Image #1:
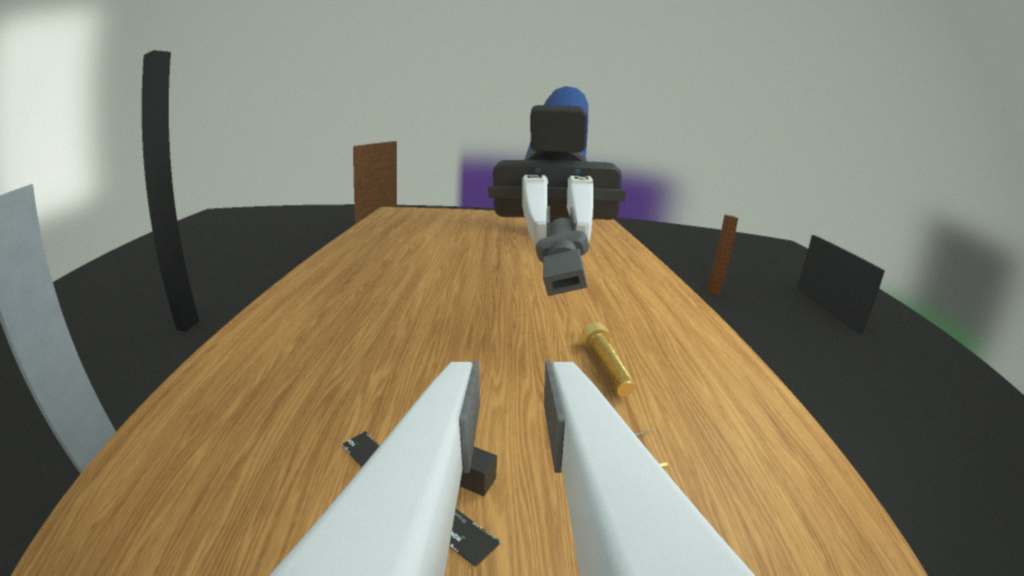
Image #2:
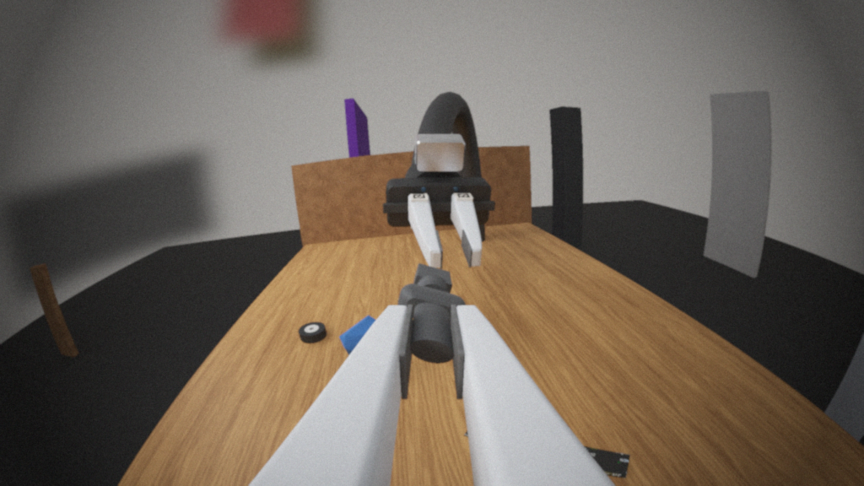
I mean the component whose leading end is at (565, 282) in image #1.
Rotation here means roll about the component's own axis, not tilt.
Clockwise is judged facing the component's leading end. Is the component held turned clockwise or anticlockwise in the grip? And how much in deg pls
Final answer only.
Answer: 16° anticlockwise
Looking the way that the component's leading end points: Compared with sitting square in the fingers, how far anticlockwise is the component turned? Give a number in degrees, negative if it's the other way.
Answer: -16
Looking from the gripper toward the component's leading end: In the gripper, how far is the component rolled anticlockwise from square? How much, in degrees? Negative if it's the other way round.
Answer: -16
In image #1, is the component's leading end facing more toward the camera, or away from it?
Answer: toward
